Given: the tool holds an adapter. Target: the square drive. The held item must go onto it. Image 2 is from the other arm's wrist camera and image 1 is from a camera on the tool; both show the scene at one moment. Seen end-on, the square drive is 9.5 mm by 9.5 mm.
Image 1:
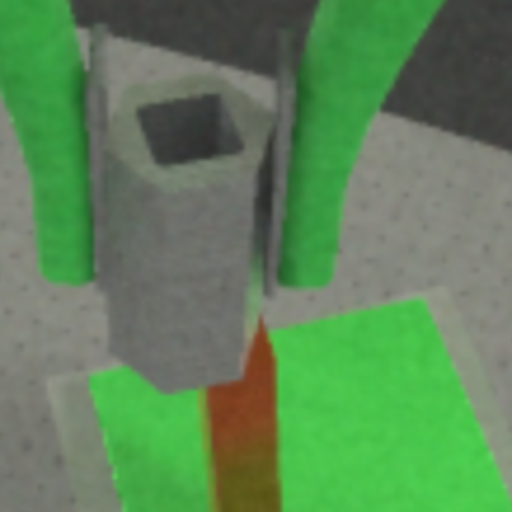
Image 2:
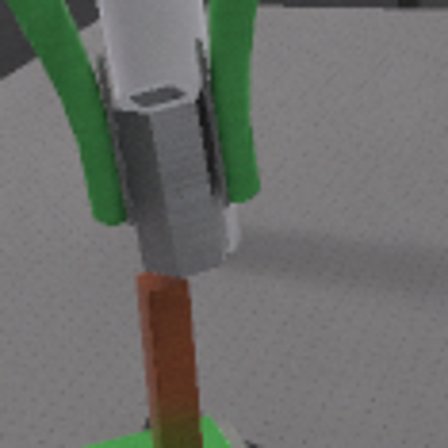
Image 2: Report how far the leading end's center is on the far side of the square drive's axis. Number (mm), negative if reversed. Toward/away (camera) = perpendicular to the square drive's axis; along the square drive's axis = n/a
1.8
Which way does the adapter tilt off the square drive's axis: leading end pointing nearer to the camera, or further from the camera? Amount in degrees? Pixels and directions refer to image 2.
0 degrees
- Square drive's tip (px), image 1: (231, 341)
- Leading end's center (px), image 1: (184, 336)
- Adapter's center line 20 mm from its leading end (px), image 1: (186, 231)
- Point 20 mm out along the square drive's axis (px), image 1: (223, 238)
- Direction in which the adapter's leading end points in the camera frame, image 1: [-0.05, 0.45, 0.89]
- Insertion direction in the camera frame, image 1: [0.04, 0.45, 0.89]
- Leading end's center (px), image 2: (187, 258)
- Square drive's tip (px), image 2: (161, 279)
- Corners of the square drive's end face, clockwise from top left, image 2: (134, 275), (175, 266), (190, 283), (147, 292)
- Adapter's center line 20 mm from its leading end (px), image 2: (171, 172)
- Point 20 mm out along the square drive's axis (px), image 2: (153, 192)
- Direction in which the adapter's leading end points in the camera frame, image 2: [0.16, 0.90, 0.40]
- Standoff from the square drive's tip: 3.4 mm
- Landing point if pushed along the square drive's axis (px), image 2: (188, 272)
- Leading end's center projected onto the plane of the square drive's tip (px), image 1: (186, 352)
